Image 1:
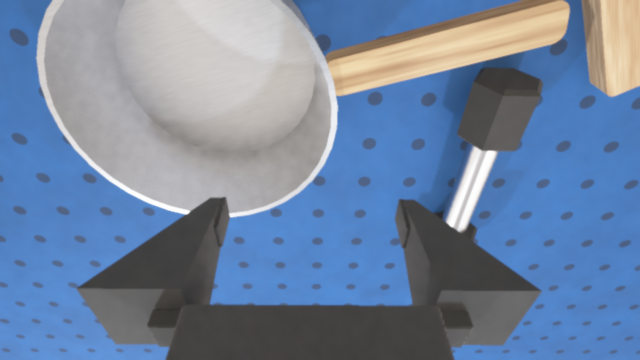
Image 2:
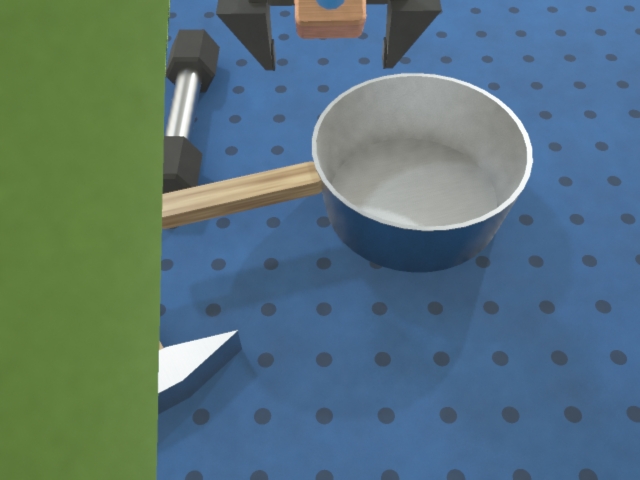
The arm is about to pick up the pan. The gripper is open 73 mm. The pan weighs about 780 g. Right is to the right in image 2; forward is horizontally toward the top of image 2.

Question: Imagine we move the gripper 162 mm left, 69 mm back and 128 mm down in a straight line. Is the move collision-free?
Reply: No
